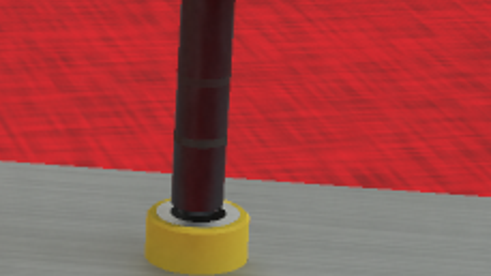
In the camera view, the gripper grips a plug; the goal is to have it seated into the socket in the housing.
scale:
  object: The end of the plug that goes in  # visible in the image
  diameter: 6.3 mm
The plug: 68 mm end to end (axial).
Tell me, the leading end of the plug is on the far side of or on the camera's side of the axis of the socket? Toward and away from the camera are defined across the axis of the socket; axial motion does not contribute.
camera's side

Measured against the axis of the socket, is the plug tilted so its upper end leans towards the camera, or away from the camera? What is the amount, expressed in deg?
0°

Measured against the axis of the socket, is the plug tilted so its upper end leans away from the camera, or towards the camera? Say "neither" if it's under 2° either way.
neither

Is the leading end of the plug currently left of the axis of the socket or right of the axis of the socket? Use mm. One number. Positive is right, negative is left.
-0.2
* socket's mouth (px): (198, 212)
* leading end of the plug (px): (196, 210)
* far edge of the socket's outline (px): (198, 203)
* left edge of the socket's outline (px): (169, 211)
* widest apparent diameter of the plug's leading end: 37 px
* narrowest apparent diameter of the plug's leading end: 13 px
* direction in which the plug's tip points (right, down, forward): [-0.01, 0.91, 0.41]
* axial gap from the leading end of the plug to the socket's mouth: 1.2 mm
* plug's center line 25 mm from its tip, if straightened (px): (206, 9)
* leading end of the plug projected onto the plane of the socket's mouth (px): (196, 218)
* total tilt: 0°
